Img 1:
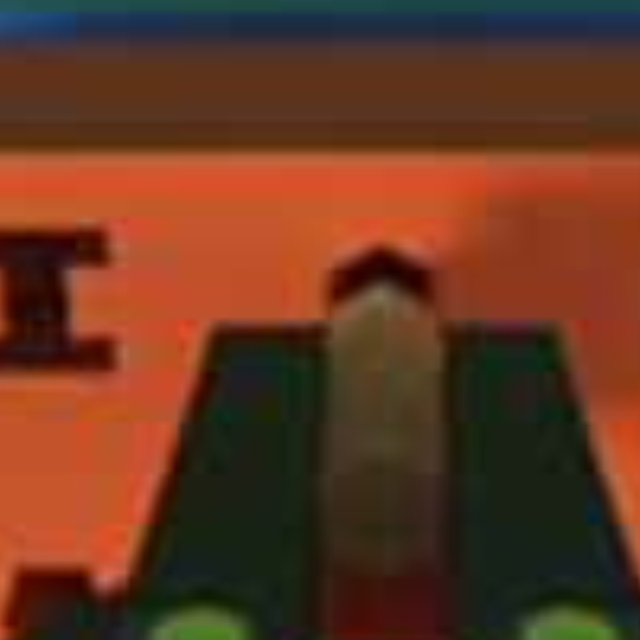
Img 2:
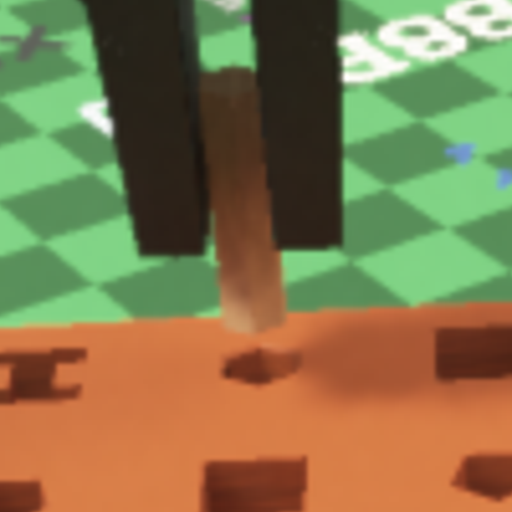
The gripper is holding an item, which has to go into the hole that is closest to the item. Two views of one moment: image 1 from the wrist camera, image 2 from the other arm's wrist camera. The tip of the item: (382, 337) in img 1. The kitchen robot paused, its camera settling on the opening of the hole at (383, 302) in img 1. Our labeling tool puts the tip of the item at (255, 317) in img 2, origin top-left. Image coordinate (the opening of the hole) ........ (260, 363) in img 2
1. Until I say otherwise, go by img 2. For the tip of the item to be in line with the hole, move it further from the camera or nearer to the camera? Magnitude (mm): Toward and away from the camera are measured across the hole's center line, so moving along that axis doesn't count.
0 mm
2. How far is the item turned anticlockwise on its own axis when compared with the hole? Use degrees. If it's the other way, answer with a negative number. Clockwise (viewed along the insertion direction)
0
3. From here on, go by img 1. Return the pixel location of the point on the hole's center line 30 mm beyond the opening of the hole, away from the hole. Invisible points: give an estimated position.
(382, 456)
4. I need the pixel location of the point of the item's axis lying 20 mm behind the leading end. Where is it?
(383, 442)
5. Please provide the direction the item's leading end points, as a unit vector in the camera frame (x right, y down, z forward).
[0.00, -0.35, 0.94]
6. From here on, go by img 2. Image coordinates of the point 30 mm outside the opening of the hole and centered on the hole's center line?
(237, 145)
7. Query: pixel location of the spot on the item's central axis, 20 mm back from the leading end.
(240, 171)
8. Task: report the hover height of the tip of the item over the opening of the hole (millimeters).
7
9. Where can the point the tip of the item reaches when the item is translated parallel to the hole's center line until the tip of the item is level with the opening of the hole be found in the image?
(259, 365)
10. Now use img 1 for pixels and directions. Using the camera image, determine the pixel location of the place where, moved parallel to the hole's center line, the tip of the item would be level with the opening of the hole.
(382, 306)
